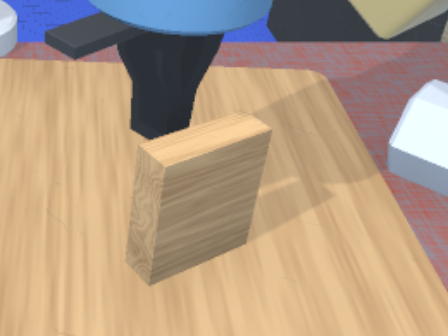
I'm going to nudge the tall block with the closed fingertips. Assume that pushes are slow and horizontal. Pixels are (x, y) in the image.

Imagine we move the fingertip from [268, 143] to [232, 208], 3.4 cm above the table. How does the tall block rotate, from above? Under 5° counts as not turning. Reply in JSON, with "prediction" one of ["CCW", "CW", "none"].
{"prediction": "CW"}
